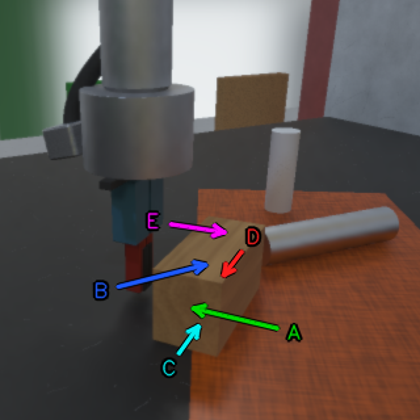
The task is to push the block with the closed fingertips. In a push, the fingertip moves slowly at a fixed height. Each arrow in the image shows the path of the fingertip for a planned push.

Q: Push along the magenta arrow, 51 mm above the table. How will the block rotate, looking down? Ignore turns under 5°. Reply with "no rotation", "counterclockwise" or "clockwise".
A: clockwise
